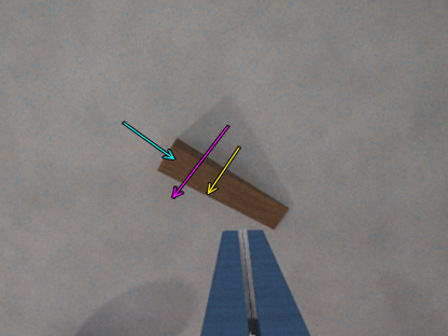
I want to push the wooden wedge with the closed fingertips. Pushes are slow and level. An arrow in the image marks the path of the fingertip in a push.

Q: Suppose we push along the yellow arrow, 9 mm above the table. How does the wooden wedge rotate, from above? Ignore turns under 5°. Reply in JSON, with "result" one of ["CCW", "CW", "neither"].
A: {"result": "CW"}
